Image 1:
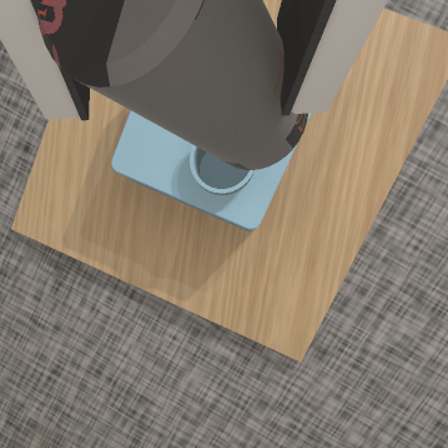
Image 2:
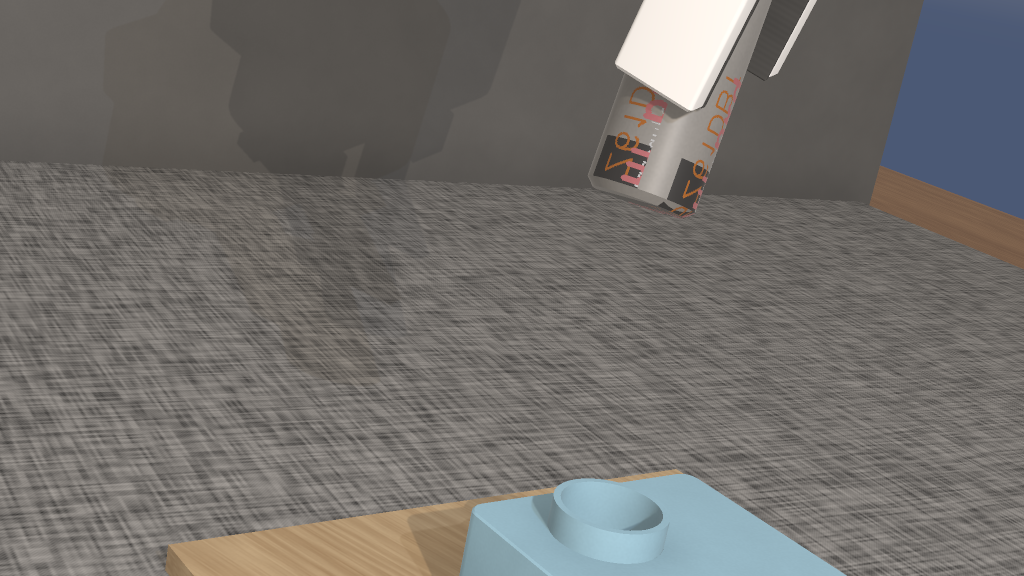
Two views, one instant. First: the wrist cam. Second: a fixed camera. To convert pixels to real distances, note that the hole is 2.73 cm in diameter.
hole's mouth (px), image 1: [222, 158]
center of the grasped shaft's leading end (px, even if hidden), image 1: [257, 119]
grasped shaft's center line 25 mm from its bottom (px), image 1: [227, 87]
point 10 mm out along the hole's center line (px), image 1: [222, 154]
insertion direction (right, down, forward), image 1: [0.16, -0.14, 0.98]
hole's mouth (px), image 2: [611, 505]
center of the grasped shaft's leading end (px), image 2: [638, 202]
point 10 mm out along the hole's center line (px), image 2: [619, 470]
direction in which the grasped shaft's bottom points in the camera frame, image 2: [-0.34, 0.94, 0.02]
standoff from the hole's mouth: 83 mm
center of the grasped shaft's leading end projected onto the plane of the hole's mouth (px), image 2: [571, 511]
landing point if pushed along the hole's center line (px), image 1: [249, 170]
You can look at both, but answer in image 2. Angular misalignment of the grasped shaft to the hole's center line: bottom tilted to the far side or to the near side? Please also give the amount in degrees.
16° to the near side
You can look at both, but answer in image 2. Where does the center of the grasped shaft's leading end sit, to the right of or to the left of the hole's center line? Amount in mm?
10 mm left
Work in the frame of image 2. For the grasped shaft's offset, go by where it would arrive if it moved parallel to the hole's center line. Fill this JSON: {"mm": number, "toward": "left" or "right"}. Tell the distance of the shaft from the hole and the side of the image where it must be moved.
{"mm": 10, "toward": "right"}
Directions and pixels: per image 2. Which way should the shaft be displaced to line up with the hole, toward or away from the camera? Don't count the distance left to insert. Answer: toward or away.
away
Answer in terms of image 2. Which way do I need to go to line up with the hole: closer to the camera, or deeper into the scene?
Deeper into the scene.
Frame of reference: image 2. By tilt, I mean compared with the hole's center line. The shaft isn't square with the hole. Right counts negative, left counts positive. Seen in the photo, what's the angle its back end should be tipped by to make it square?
7°
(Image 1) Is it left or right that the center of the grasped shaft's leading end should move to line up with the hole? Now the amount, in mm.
12 mm left
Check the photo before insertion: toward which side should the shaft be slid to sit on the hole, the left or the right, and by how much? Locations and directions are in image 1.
The left, 12 mm
